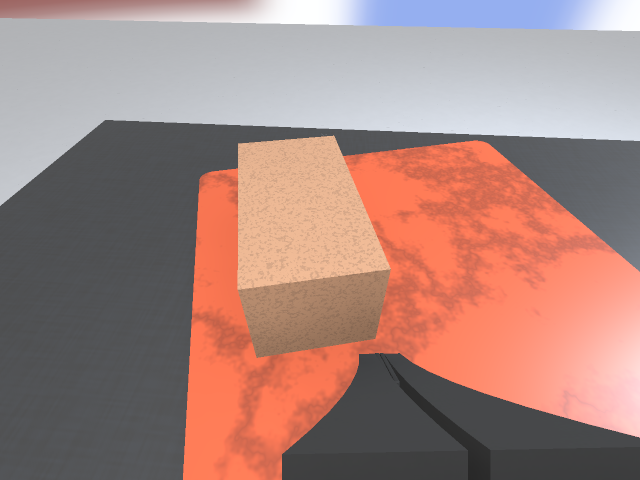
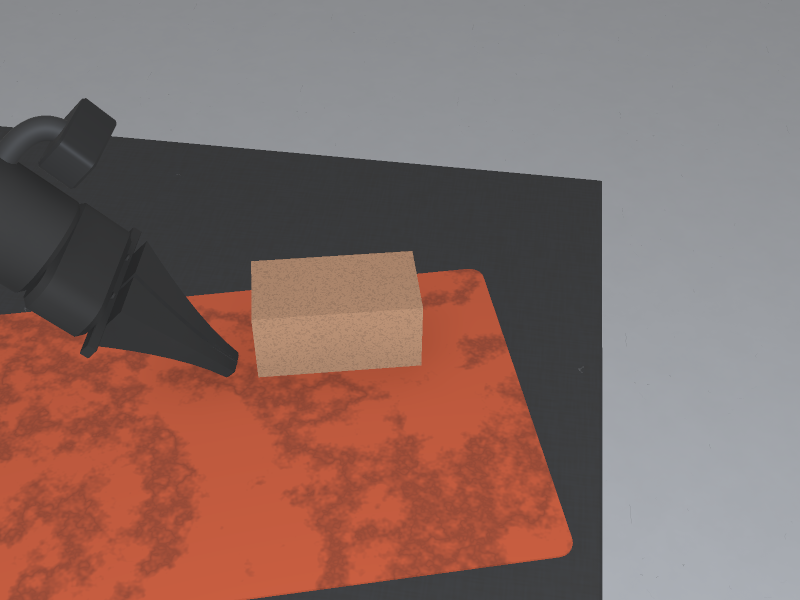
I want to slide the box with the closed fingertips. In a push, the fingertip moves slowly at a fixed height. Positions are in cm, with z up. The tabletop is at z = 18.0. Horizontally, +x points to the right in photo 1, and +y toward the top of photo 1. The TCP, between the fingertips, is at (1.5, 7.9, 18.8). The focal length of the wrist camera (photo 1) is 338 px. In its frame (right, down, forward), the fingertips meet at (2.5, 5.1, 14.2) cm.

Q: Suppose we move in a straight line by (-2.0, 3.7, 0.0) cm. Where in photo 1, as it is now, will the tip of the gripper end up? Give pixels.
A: (329, 290)

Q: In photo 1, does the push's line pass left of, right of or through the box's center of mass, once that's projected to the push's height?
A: Through it

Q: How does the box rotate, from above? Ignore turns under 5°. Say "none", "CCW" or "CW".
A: none

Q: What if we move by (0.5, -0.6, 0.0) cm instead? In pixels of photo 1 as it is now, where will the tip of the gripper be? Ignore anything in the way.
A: (393, 375)

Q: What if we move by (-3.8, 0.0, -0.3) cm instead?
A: (289, 364)
